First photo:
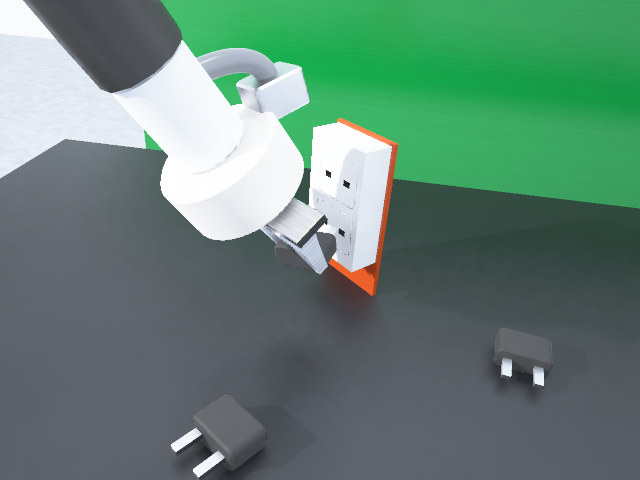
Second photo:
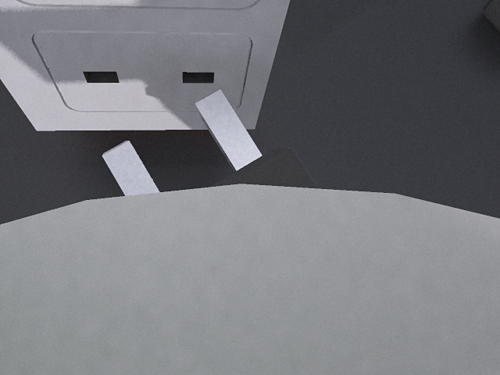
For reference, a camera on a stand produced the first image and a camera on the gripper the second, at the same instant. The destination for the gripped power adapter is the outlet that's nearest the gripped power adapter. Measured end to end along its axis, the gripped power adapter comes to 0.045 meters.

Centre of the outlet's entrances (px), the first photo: (332, 226)
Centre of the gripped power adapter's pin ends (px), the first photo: (322, 226)
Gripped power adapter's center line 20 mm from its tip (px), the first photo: (312, 240)
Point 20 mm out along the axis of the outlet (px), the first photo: (313, 233)
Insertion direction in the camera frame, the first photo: [0.78, -0.28, 0.56]
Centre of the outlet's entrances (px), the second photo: (150, 77)
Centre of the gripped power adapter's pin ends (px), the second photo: (162, 122)
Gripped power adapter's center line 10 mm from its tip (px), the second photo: (186, 162)
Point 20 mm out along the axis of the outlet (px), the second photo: (150, 158)
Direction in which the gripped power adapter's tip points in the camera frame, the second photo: [-0.52, -0.84, 0.13]
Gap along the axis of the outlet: 14.1 mm
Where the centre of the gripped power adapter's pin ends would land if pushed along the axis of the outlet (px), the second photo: (162, 64)
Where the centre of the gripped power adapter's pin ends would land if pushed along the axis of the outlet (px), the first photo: (335, 222)

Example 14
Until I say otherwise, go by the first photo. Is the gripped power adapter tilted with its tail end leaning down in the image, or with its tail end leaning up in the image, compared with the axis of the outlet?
Down

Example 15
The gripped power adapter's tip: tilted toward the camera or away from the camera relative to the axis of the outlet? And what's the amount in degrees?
Away, 21°

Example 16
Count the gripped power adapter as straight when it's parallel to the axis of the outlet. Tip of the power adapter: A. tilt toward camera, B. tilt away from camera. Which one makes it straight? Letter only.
A

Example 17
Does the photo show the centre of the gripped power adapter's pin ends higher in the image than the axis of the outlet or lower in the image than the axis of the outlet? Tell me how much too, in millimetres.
Higher, 2.7 mm

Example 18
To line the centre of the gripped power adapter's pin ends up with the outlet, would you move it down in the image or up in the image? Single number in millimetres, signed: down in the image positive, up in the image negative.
+2.7

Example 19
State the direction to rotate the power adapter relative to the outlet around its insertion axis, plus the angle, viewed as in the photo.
clockwise, 6°

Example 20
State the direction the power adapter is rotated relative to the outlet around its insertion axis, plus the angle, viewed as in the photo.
counterclockwise, 6°

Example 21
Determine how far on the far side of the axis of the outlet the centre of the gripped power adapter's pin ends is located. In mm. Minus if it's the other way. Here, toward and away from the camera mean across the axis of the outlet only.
-5.8

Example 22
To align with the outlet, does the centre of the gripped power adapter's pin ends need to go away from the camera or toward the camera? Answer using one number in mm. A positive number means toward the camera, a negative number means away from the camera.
-5.8
